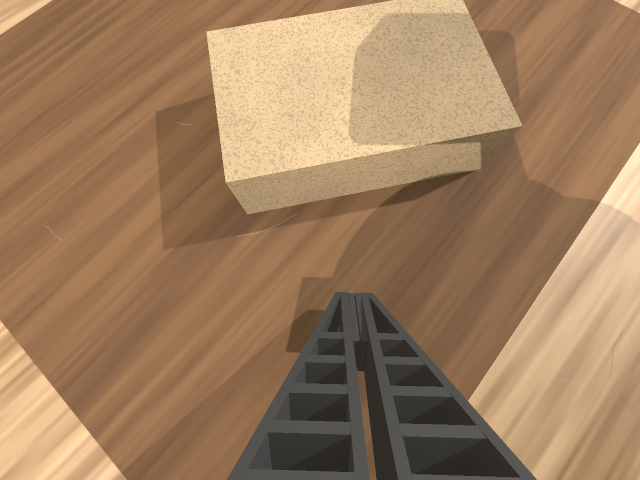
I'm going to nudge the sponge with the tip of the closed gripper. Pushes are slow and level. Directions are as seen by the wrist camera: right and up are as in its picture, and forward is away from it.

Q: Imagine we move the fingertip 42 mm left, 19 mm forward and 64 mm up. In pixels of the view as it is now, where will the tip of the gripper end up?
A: (247, 142)

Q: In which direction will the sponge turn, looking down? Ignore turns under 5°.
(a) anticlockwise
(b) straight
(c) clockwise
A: c
